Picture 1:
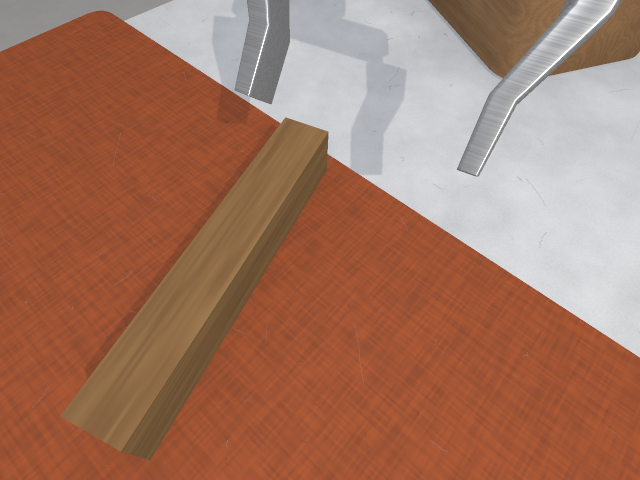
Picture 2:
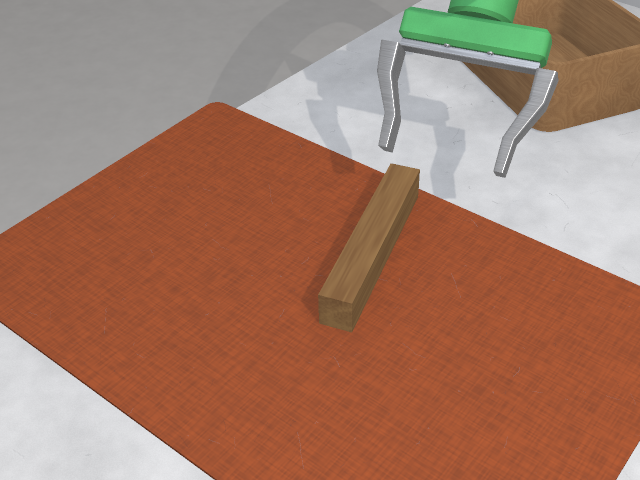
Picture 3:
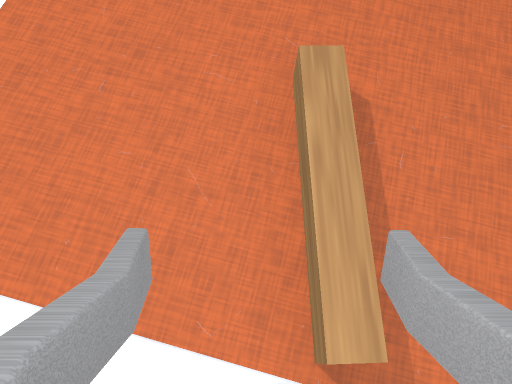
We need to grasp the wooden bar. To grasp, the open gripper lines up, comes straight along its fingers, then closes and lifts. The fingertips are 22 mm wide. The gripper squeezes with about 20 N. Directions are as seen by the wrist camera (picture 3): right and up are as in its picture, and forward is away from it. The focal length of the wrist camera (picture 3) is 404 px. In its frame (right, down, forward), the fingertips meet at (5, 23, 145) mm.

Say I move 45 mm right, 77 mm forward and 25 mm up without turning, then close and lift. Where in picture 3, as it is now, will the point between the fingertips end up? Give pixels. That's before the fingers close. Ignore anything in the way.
(345, 188)

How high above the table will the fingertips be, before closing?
10 mm

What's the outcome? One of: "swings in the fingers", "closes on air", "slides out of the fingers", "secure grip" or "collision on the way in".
secure grip
